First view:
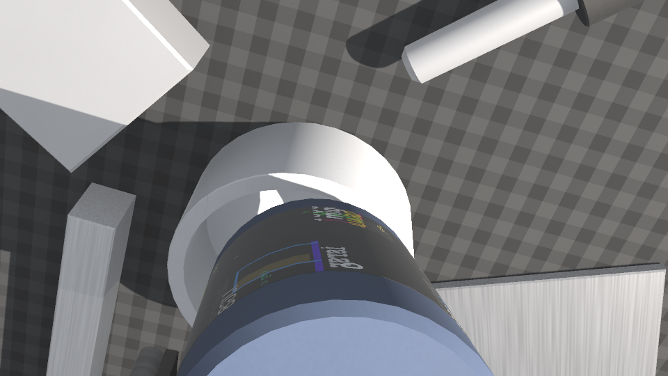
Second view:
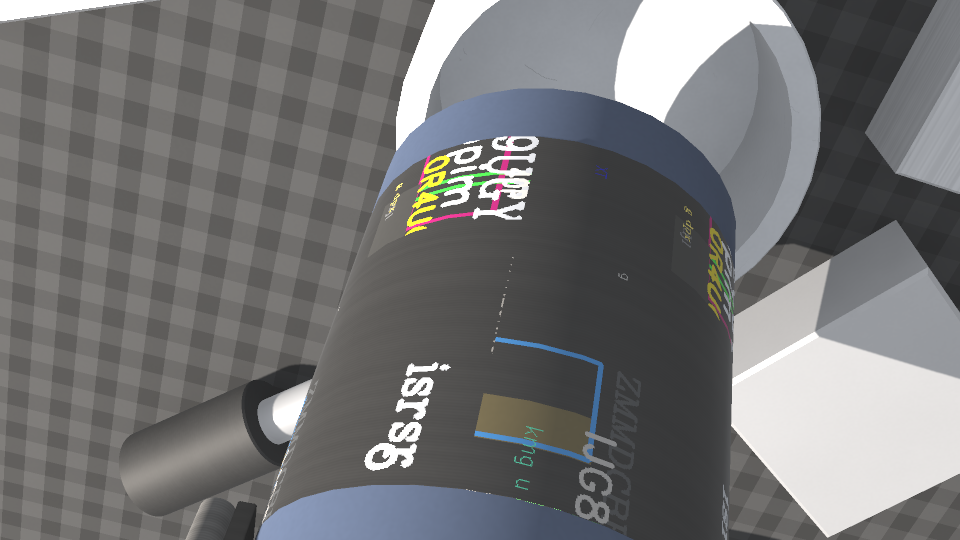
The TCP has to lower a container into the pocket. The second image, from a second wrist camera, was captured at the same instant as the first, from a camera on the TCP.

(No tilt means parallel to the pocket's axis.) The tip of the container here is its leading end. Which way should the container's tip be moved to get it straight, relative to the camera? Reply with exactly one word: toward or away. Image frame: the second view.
away

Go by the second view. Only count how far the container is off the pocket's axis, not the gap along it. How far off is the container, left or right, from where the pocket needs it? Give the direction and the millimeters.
9.6 mm left

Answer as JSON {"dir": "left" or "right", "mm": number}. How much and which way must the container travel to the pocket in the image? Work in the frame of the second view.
{"dir": "right", "mm": 9.6}

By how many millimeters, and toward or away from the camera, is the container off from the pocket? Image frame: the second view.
5.5 mm away from the camera.

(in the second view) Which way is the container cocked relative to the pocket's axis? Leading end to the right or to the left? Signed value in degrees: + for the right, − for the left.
10

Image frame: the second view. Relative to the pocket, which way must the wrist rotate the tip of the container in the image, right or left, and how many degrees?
Left, 10 degrees

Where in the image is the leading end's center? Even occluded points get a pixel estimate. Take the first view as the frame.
(314, 301)

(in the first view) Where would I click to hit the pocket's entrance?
(290, 283)

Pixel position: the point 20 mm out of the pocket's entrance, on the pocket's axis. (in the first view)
(282, 326)

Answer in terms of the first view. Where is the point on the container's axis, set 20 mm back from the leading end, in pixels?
(318, 327)

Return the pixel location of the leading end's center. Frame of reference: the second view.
(556, 220)

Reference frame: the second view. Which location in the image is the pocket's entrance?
(605, 149)

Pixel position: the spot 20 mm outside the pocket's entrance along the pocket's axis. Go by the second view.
(611, 196)

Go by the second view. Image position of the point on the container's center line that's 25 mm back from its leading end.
(534, 334)

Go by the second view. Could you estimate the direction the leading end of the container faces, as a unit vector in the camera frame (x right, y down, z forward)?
[0.18, -0.75, 0.64]

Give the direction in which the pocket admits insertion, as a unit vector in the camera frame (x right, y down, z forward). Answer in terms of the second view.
[0.06, -0.49, 0.87]

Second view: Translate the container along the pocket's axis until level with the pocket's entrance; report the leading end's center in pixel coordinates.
(555, 180)

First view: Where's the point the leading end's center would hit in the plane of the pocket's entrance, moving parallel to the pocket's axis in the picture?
(318, 267)
